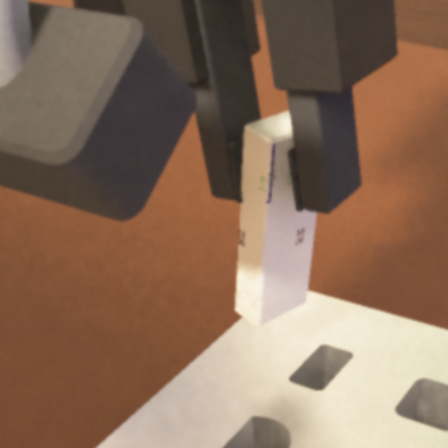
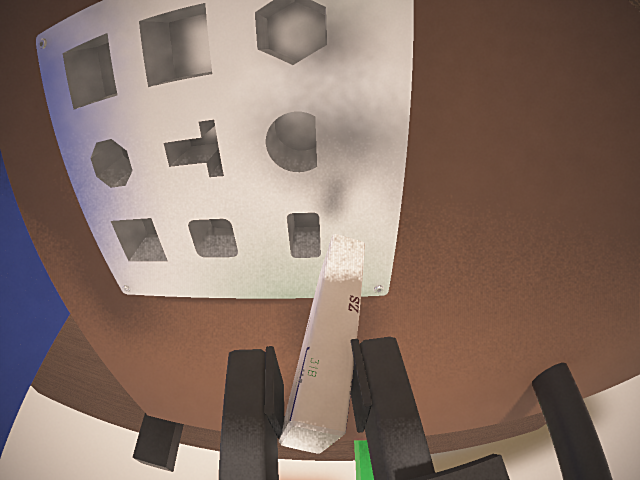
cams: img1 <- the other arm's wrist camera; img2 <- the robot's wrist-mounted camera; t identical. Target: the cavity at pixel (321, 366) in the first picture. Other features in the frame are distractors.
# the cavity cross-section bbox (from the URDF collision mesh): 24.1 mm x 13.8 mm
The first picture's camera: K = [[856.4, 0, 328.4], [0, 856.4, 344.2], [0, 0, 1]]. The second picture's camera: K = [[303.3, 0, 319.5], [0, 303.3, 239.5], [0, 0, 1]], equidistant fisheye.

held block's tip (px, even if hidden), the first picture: [271, 307]
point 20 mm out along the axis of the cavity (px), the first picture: [319, 318]
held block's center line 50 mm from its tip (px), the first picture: [282, 171]
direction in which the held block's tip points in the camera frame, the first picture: [-0.11, 0.75, 0.65]
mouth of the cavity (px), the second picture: [304, 236]
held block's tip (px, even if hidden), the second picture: [341, 259]
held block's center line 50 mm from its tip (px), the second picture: [318, 385]
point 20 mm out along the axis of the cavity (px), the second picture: [302, 266]
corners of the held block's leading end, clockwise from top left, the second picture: [335, 234], [363, 242], [346, 282], [321, 275]
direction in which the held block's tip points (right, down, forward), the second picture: [0.16, -0.59, 0.79]
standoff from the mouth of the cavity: 23 mm
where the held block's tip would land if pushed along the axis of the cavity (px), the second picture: [338, 224]
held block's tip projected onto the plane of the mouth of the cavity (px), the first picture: [276, 363]

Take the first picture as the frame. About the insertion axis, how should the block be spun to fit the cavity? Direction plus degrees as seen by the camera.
CCW 15°

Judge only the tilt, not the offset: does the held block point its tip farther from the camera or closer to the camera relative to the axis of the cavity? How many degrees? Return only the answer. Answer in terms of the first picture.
farther, 5°

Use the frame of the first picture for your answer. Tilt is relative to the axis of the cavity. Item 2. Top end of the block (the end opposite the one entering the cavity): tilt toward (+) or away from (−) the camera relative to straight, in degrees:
5°

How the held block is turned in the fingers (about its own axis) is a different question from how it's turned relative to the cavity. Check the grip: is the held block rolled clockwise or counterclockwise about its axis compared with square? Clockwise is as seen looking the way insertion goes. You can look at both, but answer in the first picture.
clockwise

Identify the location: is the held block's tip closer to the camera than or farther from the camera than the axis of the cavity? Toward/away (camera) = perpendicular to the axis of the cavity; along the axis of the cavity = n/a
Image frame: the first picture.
farther

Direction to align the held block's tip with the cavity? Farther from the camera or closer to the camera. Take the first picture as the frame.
closer

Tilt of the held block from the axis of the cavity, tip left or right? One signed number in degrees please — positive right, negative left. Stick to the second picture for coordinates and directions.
9

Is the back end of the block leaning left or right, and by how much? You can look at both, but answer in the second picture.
Left, 9°
